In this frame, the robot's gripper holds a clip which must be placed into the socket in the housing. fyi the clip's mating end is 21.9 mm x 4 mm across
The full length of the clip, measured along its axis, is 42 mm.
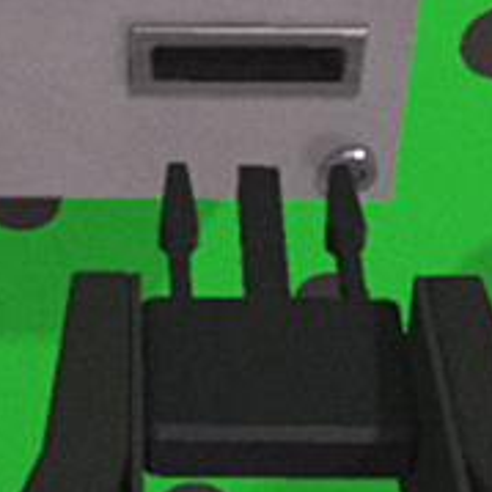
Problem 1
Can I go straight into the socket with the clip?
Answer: Yes. It's lined up and straight, so slide it straight in.
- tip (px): (257, 177)
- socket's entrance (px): (248, 64)
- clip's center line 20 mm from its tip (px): (267, 299)
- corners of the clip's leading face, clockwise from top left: (167, 161), (349, 163), (346, 192), (166, 191)
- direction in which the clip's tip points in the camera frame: [0.01, -0.70, 0.72]
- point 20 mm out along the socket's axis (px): (256, 168)
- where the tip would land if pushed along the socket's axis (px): (248, 64)
